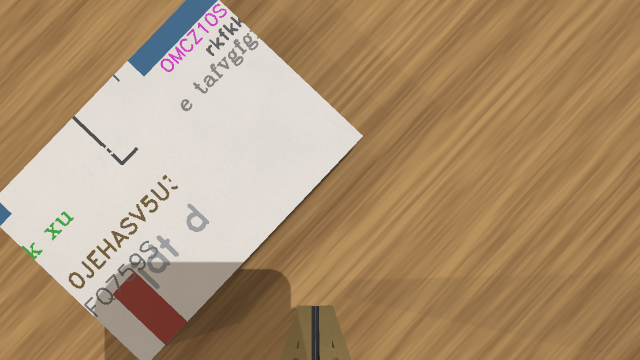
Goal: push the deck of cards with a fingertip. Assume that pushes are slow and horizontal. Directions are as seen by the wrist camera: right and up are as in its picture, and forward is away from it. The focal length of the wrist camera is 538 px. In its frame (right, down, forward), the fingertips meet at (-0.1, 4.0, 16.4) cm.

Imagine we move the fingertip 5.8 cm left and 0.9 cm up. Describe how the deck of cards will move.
It slides, and turns clockwise by about 25° (seen from above).

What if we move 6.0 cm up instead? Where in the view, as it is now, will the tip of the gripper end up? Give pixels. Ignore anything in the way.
(315, 114)
